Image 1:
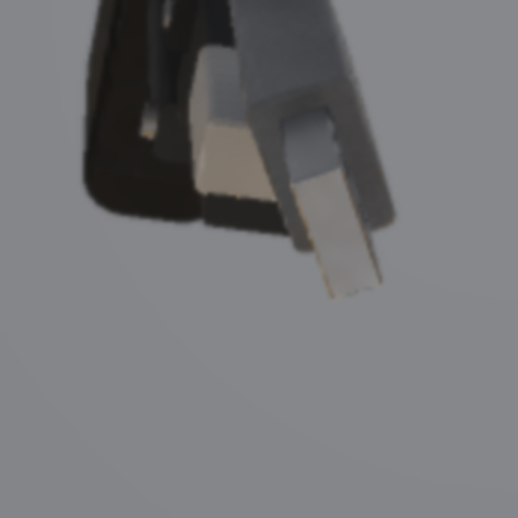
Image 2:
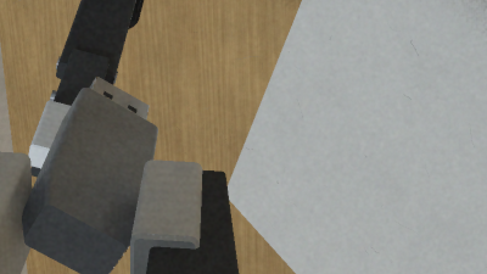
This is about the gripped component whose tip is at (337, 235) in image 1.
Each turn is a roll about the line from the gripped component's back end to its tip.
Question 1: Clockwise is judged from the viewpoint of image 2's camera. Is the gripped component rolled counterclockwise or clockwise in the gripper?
Clockwise
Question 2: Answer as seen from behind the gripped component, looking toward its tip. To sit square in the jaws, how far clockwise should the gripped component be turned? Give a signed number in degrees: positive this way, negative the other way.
-29
